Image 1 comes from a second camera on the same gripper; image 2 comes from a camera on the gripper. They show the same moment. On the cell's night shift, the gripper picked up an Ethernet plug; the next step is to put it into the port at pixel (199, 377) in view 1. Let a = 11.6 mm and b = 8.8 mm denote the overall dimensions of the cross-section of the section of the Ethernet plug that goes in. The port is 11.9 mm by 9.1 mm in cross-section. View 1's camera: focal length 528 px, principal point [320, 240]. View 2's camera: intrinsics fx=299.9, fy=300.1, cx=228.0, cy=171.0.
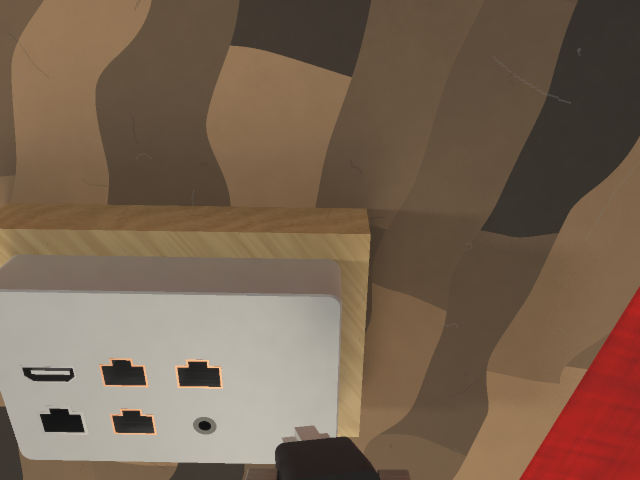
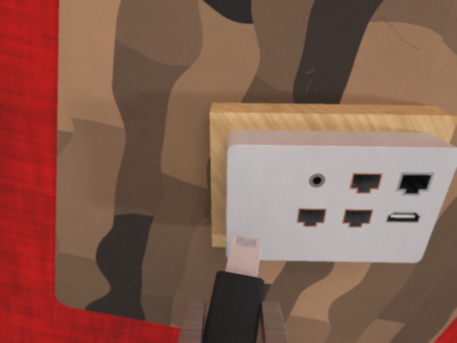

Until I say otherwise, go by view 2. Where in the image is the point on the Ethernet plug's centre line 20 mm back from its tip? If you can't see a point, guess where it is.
[238, 291]
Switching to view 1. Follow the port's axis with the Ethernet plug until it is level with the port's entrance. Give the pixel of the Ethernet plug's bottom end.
[308, 387]
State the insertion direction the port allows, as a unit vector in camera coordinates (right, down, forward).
[0.01, -0.44, 0.90]
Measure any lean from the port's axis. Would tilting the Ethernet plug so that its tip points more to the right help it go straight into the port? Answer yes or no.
yes
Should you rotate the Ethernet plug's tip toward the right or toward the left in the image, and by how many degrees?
Toward the right, 5°
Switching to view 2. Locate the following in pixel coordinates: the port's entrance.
[311, 215]
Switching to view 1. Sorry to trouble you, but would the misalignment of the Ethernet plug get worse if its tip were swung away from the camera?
Yes
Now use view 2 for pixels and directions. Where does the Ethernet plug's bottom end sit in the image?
[247, 239]
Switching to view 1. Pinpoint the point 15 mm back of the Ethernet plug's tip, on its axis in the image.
[314, 467]
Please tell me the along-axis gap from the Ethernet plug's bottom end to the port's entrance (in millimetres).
22.3
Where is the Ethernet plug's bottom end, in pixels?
[305, 448]
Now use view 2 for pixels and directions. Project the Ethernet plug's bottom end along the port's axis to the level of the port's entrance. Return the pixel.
[245, 209]
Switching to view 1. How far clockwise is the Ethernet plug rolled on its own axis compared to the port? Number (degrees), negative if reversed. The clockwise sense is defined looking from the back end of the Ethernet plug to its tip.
-1
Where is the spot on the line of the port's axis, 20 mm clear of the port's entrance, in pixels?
[181, 430]
